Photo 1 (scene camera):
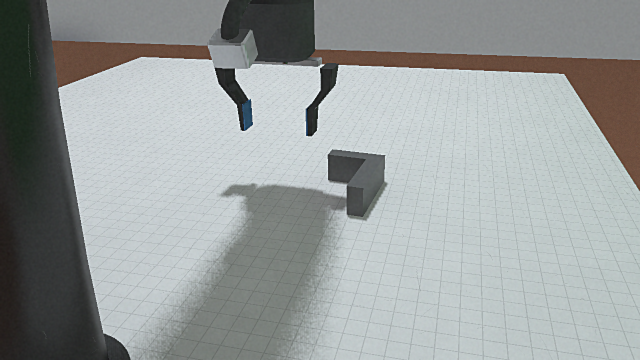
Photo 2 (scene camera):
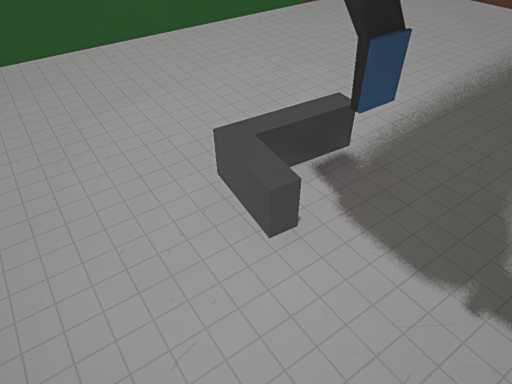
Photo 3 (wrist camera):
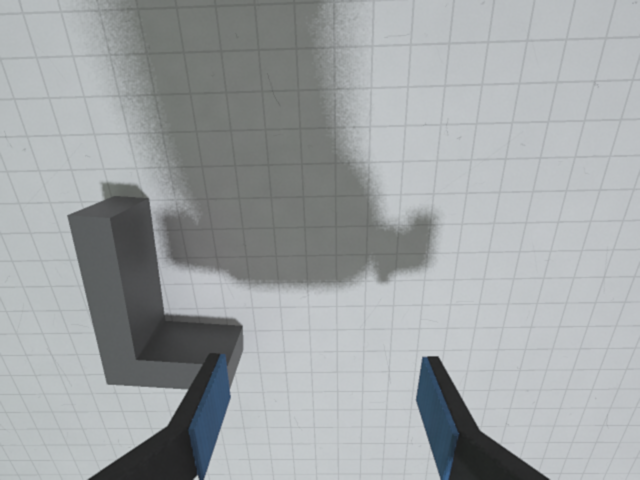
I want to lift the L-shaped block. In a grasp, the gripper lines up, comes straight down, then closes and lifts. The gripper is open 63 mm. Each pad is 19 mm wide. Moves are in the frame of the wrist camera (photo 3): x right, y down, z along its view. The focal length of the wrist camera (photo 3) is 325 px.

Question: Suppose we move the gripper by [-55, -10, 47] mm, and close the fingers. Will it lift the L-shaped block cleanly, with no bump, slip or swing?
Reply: No

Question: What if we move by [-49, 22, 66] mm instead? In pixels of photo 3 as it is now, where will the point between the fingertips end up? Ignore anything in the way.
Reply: [230, 367]

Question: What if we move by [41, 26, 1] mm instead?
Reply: [446, 454]

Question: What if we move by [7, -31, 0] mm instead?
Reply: [343, 285]

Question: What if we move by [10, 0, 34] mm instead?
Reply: [345, 344]

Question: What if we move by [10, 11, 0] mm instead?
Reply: [353, 409]
